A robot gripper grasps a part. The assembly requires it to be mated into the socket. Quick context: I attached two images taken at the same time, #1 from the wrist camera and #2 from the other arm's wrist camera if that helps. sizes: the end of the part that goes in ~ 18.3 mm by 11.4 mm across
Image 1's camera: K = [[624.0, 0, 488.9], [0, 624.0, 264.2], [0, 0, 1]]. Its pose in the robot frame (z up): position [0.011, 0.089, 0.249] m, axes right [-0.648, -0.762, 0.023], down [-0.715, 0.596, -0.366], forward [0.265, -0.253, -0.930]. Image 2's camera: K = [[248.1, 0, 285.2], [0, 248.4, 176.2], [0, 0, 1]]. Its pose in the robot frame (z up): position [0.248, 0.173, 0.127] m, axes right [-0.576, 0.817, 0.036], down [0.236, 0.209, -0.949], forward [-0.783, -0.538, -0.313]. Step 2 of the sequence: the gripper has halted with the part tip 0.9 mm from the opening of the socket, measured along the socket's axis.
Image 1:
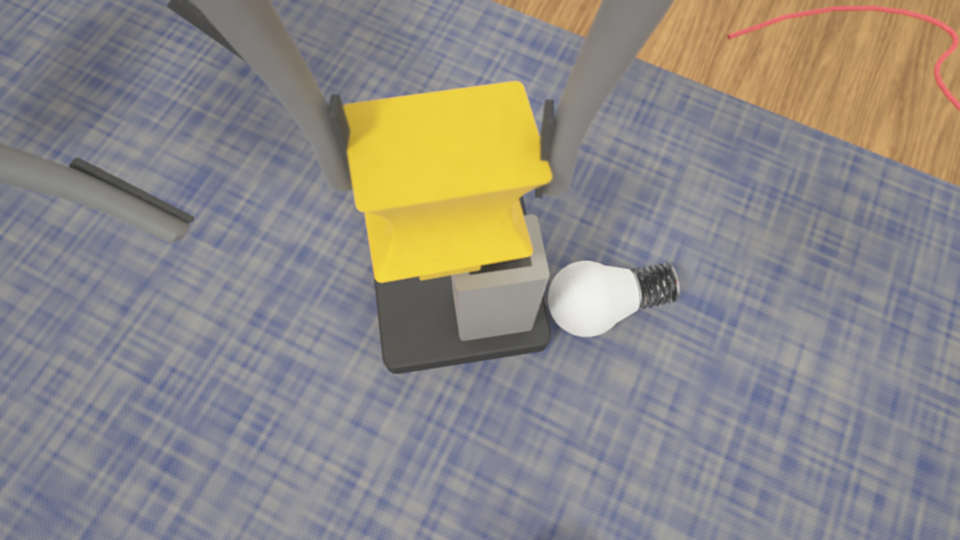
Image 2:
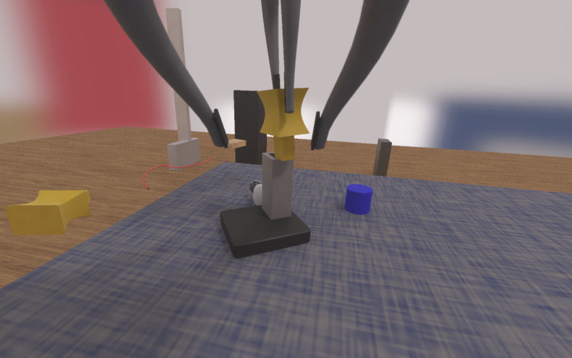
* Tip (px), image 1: (446, 259)
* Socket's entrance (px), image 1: (497, 251)
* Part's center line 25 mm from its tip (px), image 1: (446, 217)
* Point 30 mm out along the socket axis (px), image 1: (501, 208)
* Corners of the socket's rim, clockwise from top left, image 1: (463, 237), (524, 229), (532, 266), (469, 275)
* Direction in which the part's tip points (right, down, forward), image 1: [-0.05, 0.44, 0.90]
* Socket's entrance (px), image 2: (277, 155)
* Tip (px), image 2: (284, 158)
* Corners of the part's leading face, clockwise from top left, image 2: (275, 157), (285, 155), (294, 159), (283, 161)
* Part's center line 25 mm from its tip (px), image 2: (283, 130)
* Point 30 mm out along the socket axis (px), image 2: (278, 123)
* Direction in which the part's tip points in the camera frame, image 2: [0.05, 0.95, 0.30]
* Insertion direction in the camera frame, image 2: [-0.04, 0.95, 0.31]
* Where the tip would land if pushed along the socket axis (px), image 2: (284, 159)
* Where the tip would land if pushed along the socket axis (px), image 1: (446, 260)

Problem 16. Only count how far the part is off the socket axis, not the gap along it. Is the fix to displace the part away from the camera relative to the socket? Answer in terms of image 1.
Yes

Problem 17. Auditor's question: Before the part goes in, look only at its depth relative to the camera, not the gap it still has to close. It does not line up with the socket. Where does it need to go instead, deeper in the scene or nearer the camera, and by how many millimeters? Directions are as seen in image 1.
Deeper in the scene, 3 mm

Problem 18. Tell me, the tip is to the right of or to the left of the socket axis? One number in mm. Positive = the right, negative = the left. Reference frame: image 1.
-16

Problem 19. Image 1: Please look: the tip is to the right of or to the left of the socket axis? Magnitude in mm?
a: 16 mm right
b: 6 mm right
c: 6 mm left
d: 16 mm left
d

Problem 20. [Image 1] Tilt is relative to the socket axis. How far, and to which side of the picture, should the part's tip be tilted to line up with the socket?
2° to the right

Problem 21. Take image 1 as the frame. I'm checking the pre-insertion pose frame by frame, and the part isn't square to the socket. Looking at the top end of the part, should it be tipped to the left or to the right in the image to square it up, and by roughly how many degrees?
To the left, about 2°

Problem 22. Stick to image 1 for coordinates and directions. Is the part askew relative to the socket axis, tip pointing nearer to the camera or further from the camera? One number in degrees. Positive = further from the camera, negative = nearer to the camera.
-5

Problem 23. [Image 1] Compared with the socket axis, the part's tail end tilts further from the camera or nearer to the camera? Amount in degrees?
5° further

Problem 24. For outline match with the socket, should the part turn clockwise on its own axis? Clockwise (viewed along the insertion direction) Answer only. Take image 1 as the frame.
Yes

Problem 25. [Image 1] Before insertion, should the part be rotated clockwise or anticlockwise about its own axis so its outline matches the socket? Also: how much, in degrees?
3° clockwise

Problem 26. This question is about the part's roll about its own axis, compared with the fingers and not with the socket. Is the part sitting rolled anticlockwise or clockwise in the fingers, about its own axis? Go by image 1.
Anticlockwise

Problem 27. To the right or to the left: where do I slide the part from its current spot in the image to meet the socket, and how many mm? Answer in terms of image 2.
To the left, 7 mm
